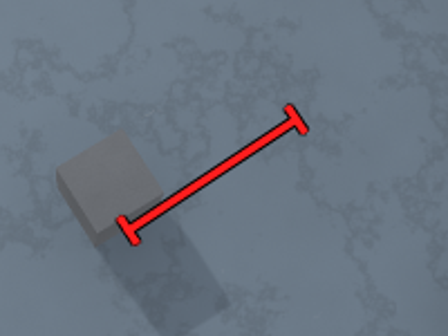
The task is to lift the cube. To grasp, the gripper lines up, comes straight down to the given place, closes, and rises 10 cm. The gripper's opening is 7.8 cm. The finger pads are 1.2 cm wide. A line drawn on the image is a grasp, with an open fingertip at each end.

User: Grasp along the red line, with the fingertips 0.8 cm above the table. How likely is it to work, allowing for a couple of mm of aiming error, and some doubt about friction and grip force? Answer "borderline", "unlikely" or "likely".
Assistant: unlikely
